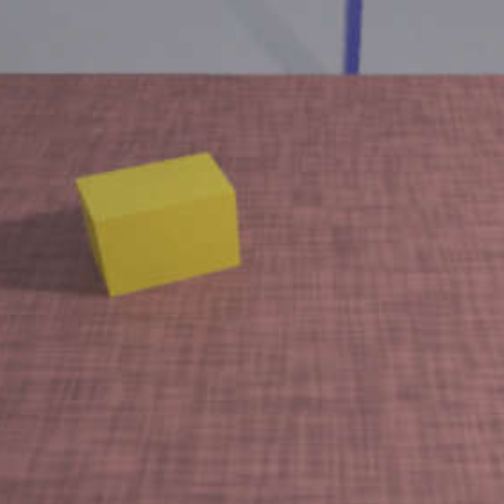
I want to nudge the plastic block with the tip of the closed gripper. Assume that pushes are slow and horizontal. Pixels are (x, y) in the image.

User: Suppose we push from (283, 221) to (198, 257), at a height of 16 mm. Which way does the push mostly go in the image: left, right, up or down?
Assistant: left

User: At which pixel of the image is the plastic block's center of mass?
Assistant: (160, 223)

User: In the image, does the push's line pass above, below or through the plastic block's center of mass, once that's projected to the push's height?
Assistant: Below it

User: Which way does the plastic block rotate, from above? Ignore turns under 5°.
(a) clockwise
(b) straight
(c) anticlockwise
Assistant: a
